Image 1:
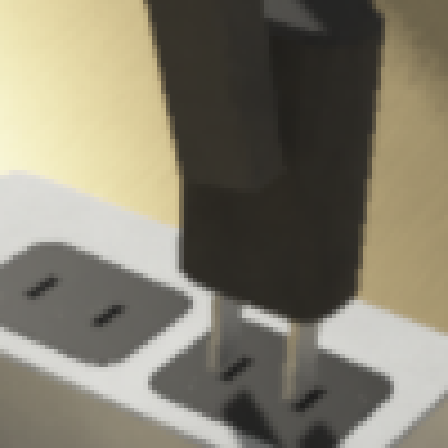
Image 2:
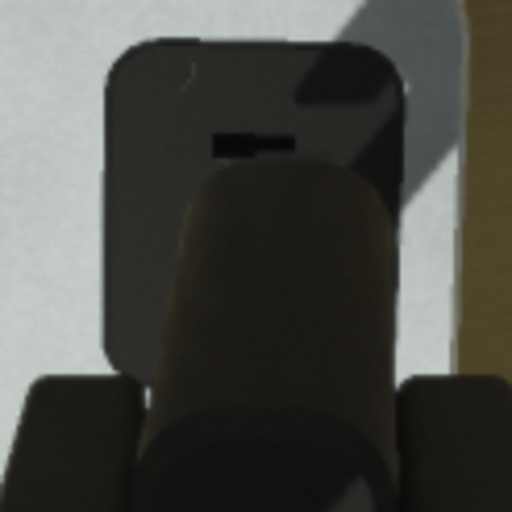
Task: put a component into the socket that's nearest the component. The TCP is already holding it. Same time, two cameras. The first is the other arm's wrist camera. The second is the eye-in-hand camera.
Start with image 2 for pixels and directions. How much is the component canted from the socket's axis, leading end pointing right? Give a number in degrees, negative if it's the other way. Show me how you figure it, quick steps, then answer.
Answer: Leading end at [294, 232]
30 mm back along its center line: [280, 402]
If it were straight, that would be at [295, 398]
The difference has a component of 15.5 px left
At about 14.25 px/mm, that's 15.5 / 14.25 = 1.1 mm
Its tail end leans asin(1.1 / 30) = 2° that way, so its leading end points right
So: 2
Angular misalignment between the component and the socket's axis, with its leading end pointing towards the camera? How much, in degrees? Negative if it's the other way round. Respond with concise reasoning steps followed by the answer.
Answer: If it were straight, the component would be seen about 22° from end-on
It's seen about 23° from end-on
Its tail end leans 23 - 22 = 1° farther from the camera, so its leading end points closer to the camera
So: 1
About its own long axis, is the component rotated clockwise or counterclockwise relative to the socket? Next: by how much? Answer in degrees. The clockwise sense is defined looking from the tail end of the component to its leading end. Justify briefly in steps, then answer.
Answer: Across its leading end, its midline runs from [256, 231] to [332, 233]
Matched to the socket, that would run from [256, 230] to [332, 233]
So it's rolled about 1° counterclockwise
So: 1 deg counterclockwise
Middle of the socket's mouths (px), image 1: [272, 384]
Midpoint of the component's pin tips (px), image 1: [261, 377]
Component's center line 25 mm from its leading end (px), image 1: [271, 223]
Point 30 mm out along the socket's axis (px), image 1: [283, 205]
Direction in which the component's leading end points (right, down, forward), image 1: [-0.06, 0.81, 0.59]
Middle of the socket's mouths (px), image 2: [251, 218]
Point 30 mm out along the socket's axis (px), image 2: [246, 379]
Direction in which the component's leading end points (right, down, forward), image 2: [0.04, -0.18, 0.98]
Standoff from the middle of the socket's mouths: 3.4 mm
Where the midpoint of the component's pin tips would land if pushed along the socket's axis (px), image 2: [294, 216]
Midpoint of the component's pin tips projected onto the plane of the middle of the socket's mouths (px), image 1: [260, 396]
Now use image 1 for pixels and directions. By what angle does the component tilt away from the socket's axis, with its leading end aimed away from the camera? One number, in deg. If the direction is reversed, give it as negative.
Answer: -2
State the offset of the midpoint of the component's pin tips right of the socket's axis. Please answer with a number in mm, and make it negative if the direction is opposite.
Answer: -1.6
